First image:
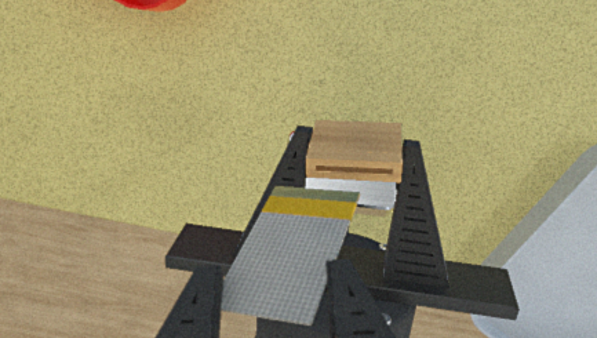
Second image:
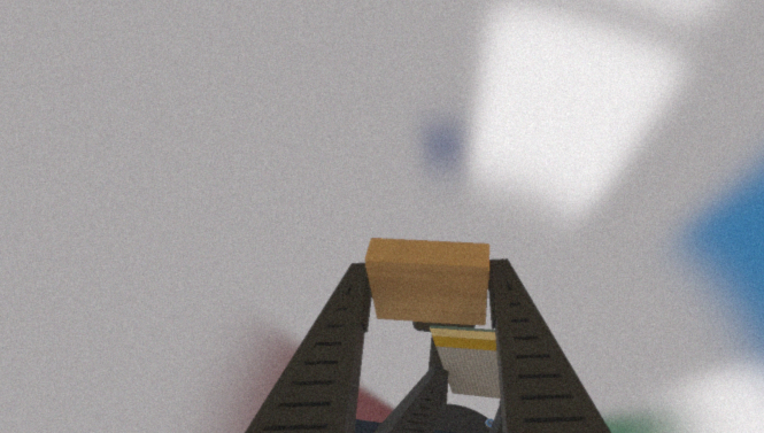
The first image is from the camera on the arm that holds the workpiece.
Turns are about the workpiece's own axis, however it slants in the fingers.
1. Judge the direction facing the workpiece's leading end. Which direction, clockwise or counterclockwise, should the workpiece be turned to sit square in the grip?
Counterclockwise
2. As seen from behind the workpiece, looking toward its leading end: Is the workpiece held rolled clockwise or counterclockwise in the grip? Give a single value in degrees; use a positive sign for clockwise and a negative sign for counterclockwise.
-9.5
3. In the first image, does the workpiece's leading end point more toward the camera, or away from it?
Away
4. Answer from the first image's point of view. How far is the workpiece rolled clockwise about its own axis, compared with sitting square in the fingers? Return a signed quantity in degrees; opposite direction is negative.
-9.5
